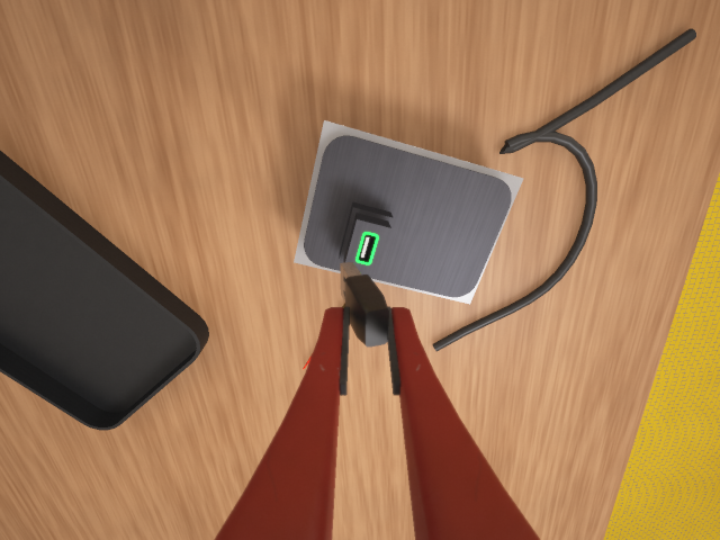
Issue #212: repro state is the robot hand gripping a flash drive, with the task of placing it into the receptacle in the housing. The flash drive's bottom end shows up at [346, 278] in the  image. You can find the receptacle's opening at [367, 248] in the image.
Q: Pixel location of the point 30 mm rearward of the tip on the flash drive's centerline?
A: [376, 326]

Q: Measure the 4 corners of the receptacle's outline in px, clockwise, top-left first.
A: [365, 233], [376, 236], [368, 262], [357, 260]

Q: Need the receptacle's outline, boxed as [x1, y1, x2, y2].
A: [357, 233, 376, 262]

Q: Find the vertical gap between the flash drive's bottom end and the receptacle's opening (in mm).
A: 39.6 mm

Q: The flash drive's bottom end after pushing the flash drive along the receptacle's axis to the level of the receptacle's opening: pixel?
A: [346, 243]

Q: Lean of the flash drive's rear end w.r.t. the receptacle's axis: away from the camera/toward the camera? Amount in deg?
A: Away, 5°

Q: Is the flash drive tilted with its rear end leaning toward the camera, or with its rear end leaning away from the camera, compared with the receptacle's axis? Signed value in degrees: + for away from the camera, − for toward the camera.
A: 5

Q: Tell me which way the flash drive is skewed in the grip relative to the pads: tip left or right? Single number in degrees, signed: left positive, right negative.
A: 17

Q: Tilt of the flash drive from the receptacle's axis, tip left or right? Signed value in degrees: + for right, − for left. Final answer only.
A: -15

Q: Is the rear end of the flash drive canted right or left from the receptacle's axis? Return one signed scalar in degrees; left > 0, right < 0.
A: -15

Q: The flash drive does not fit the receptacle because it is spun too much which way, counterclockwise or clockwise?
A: counterclockwise

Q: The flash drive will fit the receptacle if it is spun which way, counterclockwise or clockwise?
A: clockwise

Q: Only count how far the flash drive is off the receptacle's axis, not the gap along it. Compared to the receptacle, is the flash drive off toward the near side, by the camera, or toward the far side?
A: Toward the near side, 3.2 mm.

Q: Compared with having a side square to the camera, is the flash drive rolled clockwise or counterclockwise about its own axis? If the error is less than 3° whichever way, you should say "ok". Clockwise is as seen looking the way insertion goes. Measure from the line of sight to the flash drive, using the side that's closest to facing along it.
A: Clockwise
